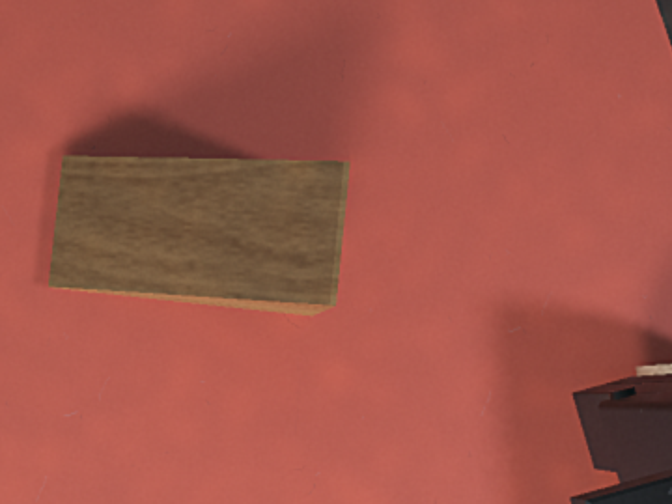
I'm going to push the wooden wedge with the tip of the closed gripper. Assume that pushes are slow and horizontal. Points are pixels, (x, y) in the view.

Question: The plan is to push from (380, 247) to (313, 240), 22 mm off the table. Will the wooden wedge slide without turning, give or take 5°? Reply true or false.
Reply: true
